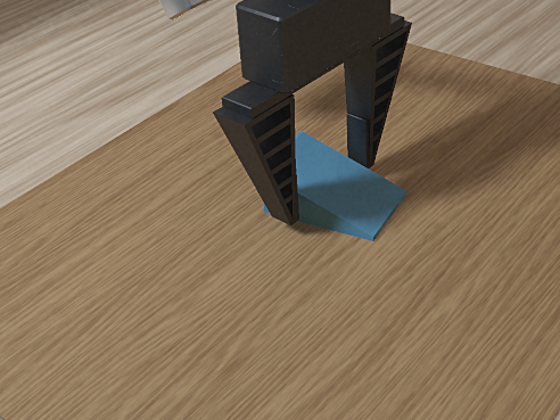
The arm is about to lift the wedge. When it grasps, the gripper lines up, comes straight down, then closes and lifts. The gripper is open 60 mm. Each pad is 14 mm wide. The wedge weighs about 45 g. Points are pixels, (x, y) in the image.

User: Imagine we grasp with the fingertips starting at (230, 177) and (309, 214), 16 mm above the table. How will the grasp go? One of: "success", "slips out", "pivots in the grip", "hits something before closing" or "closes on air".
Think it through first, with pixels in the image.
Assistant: Way in: clear.
The fingers overlap it by 11 mm from their tips.
They meet a corner or a slope.
That's too steep for friction to hold.
Answer: slips out
